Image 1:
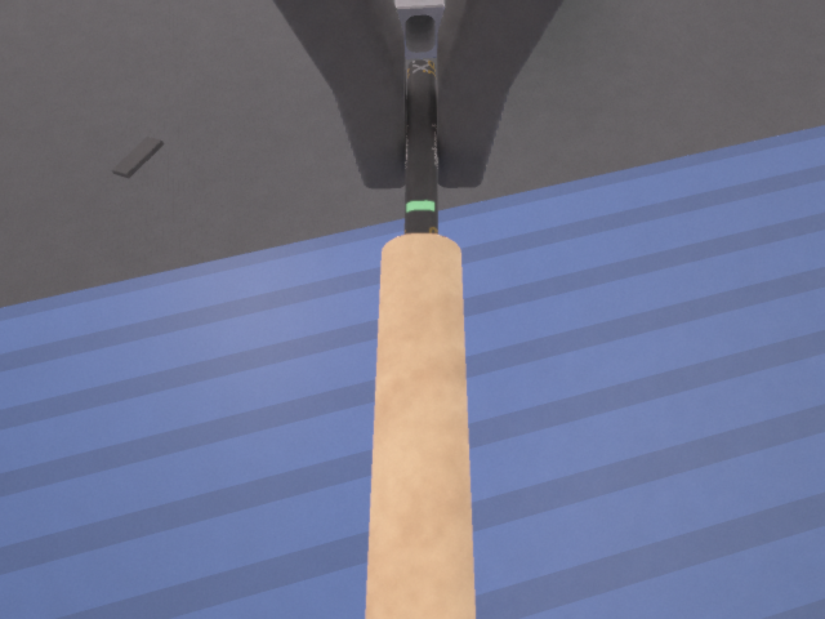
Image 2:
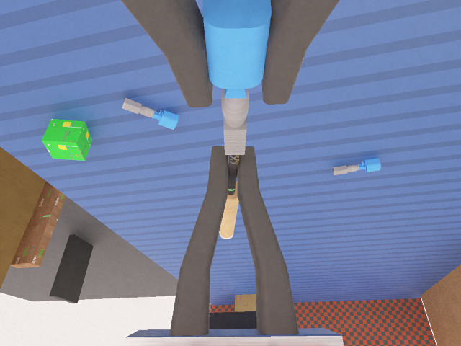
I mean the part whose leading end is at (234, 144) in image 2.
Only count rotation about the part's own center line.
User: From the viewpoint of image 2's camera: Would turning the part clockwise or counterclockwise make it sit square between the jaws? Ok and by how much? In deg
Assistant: 0°
